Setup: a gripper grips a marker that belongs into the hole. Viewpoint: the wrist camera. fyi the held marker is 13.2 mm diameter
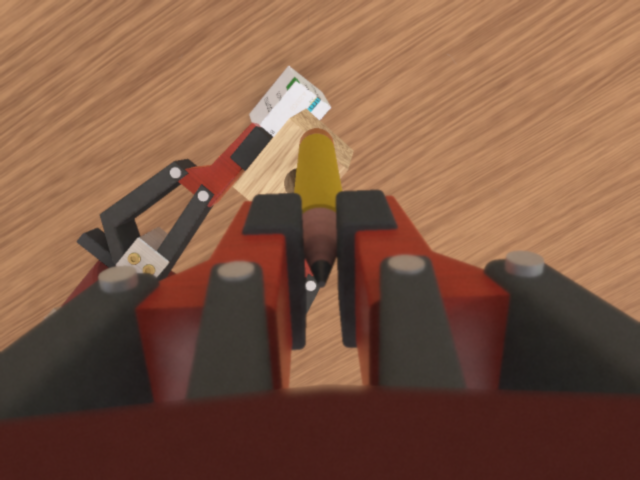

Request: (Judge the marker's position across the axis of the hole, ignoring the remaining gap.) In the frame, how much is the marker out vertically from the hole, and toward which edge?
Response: 17.3 mm, toward the top edge
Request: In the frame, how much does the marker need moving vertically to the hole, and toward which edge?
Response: 17.3 mm, toward the bottom edge
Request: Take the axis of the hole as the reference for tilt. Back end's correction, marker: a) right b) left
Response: b
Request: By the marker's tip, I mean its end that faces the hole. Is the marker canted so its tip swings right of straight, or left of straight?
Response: Left
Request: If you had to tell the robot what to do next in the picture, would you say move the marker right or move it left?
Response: I'd say move it left.
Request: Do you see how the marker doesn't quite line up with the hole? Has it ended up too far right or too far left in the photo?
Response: It's ended up too far right.
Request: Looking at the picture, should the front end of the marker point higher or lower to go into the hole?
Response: lower
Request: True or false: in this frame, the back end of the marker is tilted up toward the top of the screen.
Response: False
